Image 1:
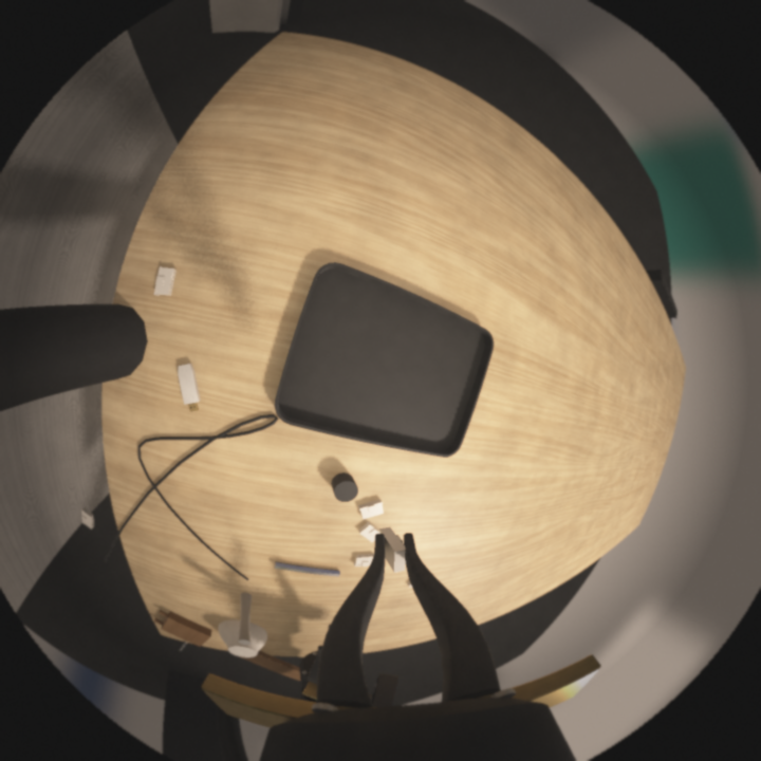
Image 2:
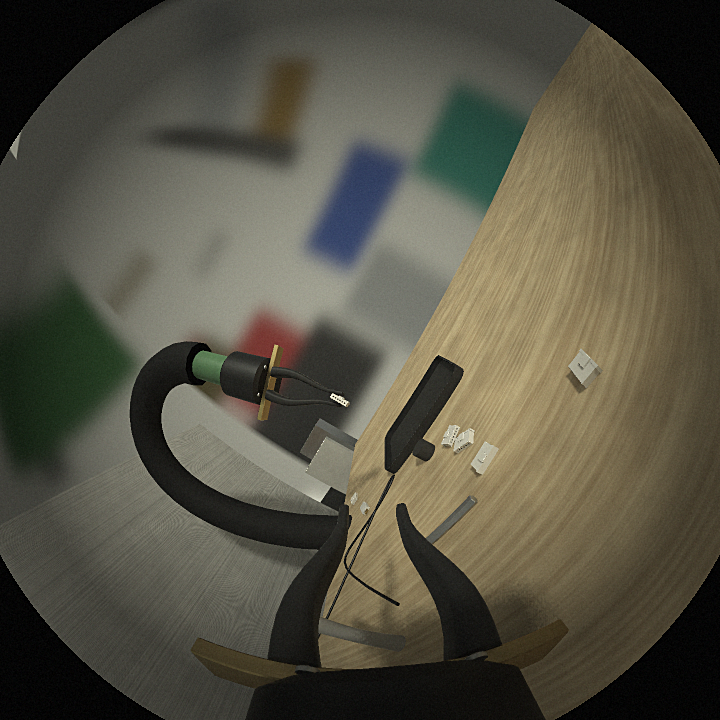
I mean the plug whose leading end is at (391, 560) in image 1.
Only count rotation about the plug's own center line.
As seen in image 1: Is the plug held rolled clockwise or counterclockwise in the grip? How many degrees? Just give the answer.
Counterclockwise, 18.4 deg

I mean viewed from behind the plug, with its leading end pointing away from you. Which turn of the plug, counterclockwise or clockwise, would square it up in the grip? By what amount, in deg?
Clockwise, 18.4 deg

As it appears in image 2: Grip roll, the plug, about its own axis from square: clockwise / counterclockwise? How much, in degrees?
Clockwise, 18.4 deg
